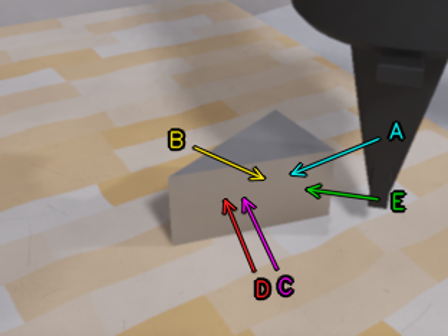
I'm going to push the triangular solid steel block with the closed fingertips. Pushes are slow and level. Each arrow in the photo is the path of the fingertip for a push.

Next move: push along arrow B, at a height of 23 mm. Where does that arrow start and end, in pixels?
From (194, 147) to (263, 178)

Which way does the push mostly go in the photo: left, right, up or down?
right

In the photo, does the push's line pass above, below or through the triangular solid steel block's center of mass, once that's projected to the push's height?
Below it

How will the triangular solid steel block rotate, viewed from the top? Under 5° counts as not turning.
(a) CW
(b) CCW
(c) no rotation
b
